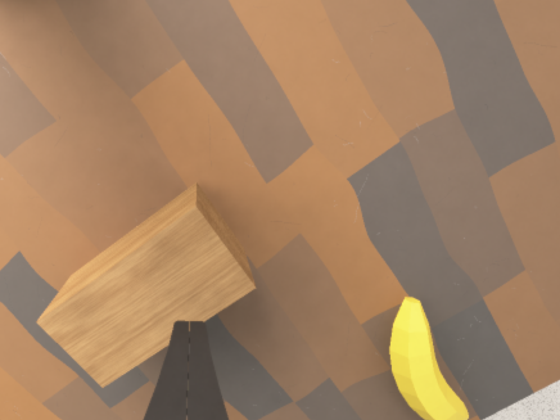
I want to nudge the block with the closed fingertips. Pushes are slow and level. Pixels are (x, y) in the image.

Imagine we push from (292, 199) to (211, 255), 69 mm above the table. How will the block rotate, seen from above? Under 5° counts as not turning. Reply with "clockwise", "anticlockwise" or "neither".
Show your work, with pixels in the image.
In the image, it goes mostly left.
The center of mass is at (151, 280). Projected to the push's height, it's at (146, 301).
The push's line passes through the center of mass.
Pushing left, through the center of mass, slides it with almost no turn.
Answer: neither
